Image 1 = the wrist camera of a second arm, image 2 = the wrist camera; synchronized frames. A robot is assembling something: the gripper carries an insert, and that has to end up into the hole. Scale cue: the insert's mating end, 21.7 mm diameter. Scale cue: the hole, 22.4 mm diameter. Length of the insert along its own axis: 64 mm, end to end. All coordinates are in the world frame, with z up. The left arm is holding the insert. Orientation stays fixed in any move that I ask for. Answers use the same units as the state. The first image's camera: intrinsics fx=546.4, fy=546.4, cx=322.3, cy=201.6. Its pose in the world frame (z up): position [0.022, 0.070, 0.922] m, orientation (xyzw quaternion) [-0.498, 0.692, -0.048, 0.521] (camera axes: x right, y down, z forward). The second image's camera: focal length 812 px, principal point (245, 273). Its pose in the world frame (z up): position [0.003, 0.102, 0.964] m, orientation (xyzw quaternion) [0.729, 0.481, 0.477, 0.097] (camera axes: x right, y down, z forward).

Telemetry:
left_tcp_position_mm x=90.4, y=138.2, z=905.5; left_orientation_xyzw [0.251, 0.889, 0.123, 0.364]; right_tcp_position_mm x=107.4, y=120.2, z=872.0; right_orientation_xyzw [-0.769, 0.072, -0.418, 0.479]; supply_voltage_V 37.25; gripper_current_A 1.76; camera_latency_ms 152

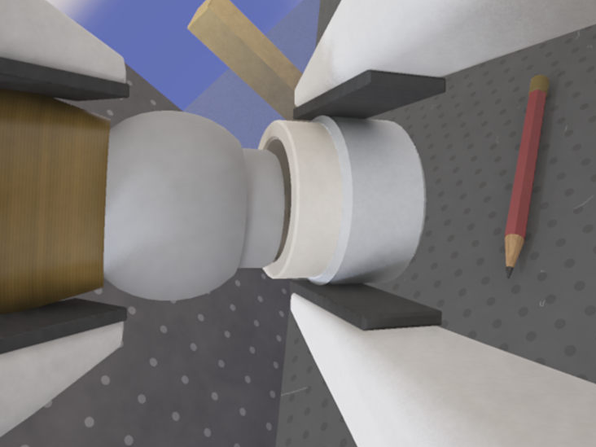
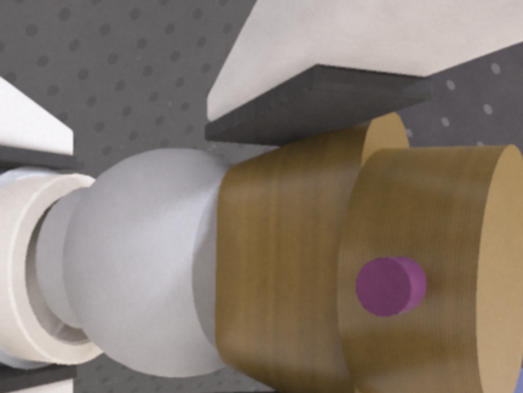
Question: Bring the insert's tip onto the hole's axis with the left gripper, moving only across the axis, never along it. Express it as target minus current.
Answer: x=1.2, y=-0.9, z=1.0
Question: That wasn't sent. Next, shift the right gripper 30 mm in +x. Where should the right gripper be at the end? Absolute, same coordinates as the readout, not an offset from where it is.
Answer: x=137.4, y=120.2, z=872.0
